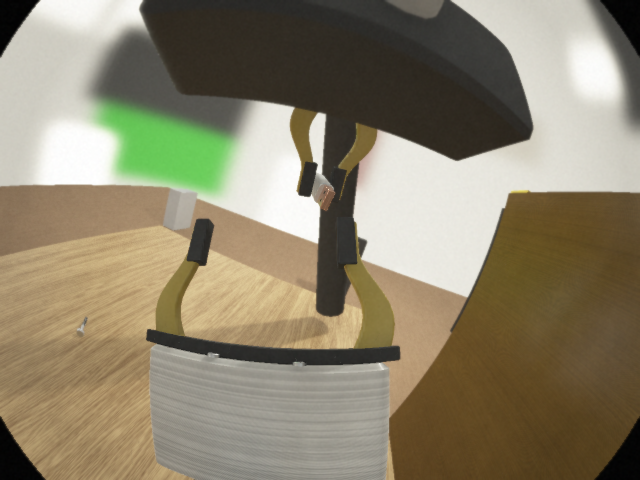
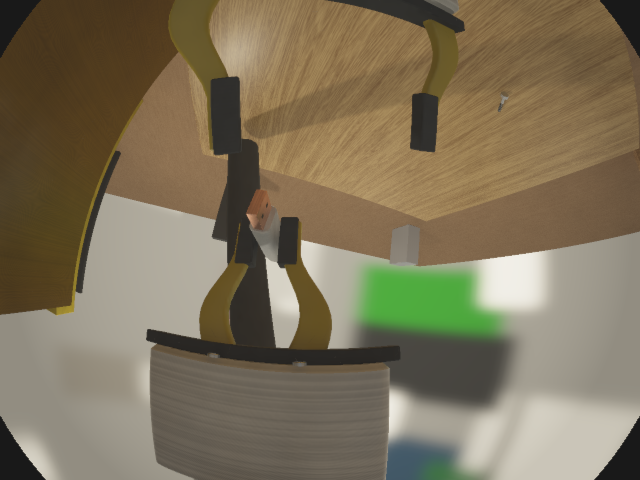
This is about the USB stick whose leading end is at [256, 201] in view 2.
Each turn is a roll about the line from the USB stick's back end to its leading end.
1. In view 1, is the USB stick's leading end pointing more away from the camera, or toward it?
Toward
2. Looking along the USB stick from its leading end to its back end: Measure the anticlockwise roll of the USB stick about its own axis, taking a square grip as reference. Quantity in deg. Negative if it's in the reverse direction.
-12
